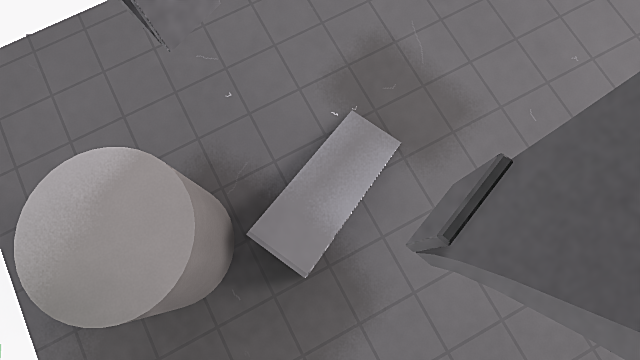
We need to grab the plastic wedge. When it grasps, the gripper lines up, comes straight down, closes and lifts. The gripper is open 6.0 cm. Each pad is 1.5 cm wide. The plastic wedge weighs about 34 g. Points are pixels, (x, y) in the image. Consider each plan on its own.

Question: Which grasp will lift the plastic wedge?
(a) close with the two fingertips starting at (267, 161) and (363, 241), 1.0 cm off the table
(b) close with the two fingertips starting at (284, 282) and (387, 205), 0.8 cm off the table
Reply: (a)
